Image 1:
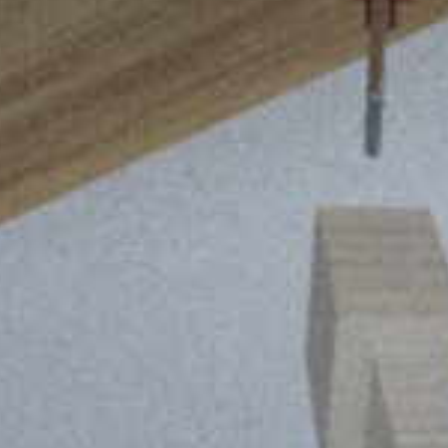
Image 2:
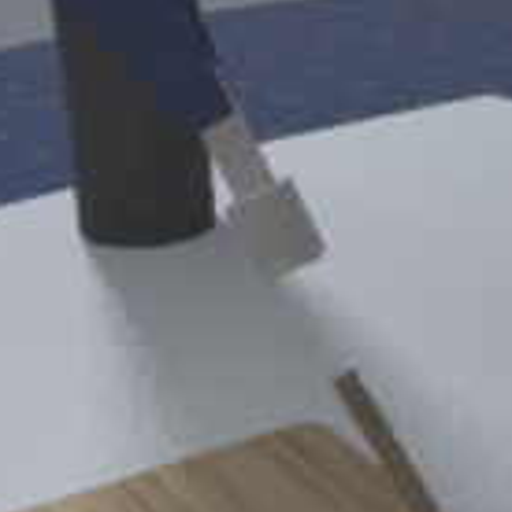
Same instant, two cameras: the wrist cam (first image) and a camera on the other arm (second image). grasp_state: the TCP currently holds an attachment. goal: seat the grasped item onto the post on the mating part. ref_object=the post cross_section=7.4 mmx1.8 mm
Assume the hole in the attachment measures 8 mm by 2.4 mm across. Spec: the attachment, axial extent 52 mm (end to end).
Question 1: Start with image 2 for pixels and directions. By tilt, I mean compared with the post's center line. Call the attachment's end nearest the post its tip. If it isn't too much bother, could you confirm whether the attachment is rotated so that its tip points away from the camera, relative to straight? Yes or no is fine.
No
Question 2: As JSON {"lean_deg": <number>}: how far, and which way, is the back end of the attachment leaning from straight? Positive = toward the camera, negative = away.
{"lean_deg": -7}
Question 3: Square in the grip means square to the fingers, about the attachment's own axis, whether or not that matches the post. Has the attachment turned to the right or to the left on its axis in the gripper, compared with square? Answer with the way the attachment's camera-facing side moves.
left
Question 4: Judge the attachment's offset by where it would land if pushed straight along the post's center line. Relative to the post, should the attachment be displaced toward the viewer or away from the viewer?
Away from the viewer
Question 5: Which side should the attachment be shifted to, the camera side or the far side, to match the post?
The far side, 1.0 mm.
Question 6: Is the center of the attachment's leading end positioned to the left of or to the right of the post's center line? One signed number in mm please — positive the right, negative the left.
4.0
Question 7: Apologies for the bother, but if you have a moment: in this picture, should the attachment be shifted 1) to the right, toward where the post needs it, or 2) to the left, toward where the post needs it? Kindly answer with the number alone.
2
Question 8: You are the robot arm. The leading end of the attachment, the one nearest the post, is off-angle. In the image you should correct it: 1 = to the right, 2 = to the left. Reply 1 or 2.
1
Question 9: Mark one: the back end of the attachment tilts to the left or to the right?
right
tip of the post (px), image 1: (373, 127)
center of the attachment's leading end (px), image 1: (366, 284)
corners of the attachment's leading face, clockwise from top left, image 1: (315, 204), (432, 206), (415, 360), (303, 360)
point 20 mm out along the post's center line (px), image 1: (368, 199)
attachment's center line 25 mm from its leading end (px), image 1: (403, 440)
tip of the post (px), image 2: (341, 373)
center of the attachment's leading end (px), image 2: (294, 266)
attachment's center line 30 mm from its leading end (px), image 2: (237, 154)
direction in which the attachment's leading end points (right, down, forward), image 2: [0.46, 0.86, 0.24]
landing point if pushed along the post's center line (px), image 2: (356, 366)
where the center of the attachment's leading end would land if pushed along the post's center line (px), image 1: (373, 163)
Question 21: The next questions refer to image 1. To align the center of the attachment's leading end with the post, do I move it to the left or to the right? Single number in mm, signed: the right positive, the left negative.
-0.3
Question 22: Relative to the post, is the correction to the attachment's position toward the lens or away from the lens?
Toward the lens
